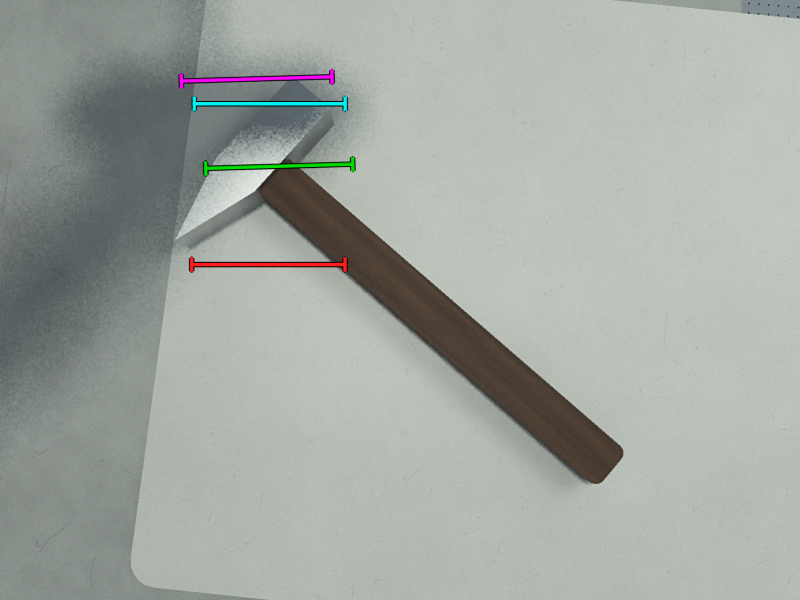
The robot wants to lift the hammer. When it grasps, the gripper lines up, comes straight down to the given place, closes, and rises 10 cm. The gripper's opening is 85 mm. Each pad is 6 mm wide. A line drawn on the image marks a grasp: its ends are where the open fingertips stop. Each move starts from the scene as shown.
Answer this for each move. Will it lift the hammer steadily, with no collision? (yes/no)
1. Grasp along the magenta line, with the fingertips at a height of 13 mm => no
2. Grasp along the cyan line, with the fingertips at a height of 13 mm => no
